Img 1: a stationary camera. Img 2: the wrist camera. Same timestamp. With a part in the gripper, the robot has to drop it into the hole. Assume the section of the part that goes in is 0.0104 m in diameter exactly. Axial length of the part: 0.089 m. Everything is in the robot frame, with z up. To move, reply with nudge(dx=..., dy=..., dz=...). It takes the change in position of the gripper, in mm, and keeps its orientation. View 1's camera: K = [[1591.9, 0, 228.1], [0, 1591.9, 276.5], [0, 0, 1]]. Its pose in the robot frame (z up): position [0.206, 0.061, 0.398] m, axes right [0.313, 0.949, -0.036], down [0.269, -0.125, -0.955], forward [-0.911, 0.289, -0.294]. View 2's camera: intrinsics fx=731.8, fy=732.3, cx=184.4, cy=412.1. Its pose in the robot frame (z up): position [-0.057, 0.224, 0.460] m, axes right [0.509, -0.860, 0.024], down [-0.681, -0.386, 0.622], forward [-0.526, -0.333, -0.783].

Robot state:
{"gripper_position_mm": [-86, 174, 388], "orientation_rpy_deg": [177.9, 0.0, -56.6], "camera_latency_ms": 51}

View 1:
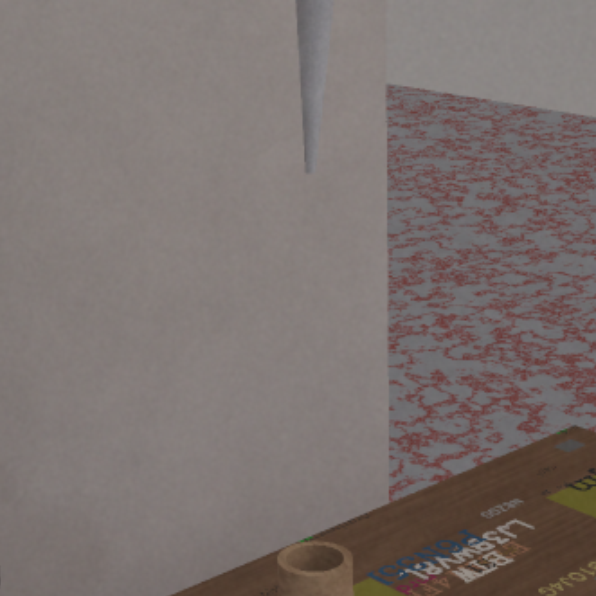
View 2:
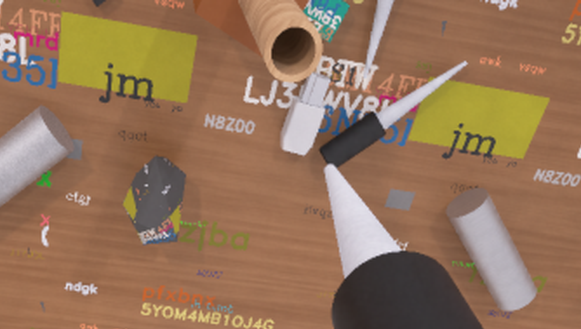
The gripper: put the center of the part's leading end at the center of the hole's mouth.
nudge(dx=4, dy=-3, dz=-83)
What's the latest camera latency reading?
51 ms
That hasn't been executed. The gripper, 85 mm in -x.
nudge(dx=-85, dy=0, dz=0)
